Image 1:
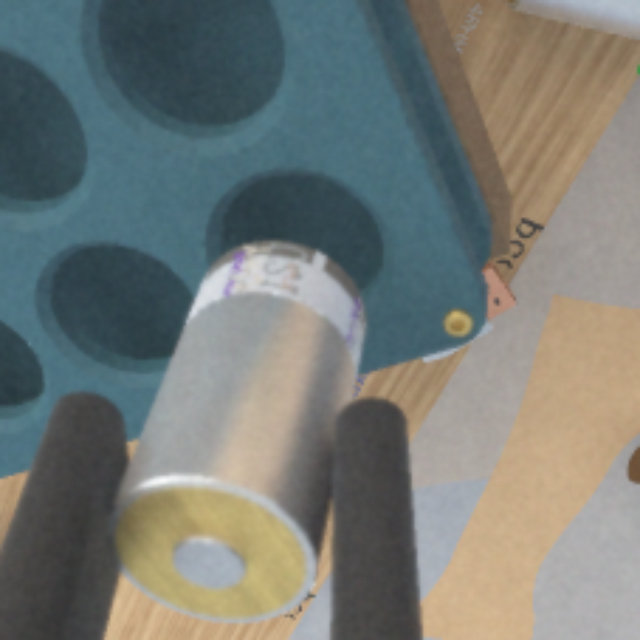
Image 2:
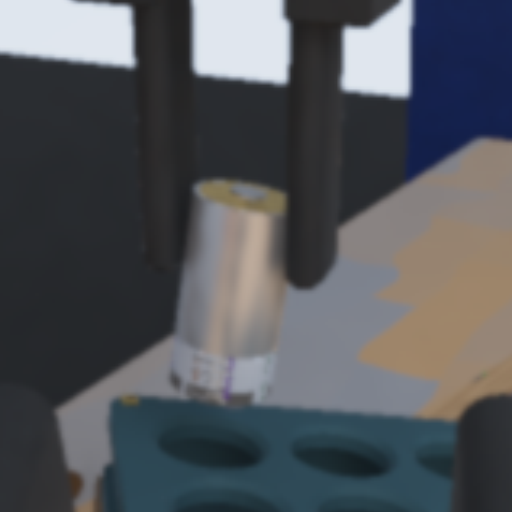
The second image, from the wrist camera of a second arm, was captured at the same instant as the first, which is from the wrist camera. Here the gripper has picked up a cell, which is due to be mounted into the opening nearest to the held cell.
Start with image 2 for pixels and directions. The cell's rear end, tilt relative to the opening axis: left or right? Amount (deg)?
0°
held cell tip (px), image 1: x=282, y=314
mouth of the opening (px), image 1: x=299, y=257
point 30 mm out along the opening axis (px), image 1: x=265, y=371
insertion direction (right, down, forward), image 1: [0.15, -0.70, 0.69]
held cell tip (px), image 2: x=219, y=386
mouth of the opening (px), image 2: x=211, y=440
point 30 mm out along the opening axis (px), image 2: x=227, y=335
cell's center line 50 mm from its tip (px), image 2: x=247, y=196
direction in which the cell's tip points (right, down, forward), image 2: [-0.19, 0.87, 0.46]
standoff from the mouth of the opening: 16.0 mm
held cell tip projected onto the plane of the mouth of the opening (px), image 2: x=211, y=441
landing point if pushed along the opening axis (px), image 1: x=299, y=257
